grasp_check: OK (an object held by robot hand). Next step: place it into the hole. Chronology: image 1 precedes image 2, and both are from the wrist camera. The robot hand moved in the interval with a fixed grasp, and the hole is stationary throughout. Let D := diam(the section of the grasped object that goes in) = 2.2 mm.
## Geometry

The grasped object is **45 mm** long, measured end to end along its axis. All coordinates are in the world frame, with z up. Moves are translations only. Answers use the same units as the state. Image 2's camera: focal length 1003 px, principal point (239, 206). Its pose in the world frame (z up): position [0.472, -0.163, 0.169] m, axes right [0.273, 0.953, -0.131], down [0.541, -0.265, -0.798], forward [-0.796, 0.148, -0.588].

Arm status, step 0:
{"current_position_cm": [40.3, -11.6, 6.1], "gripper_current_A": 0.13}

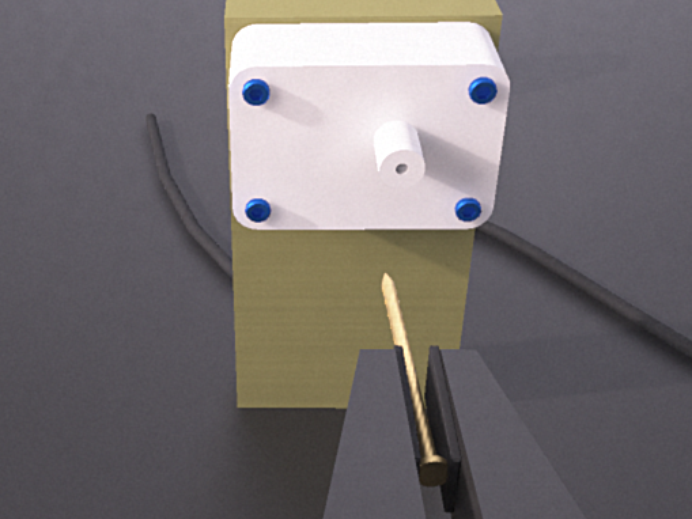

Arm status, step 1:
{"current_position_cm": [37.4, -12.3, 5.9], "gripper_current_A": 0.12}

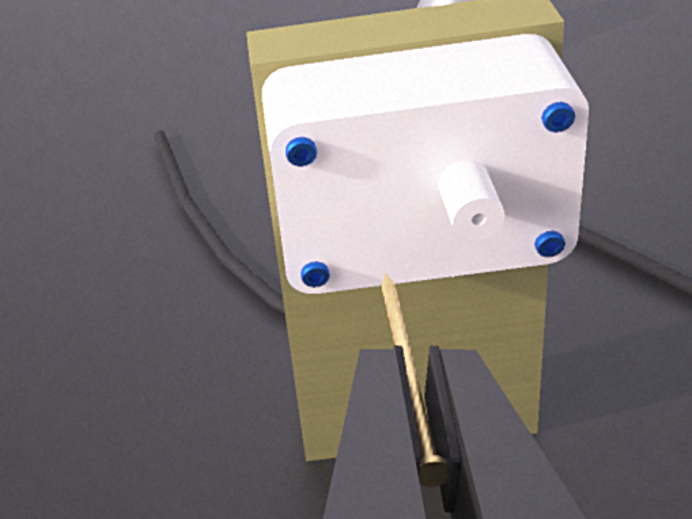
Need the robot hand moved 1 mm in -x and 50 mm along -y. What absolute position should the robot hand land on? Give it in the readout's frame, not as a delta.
[37.3, -17.3, 5.9]
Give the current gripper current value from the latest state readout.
0.12 A
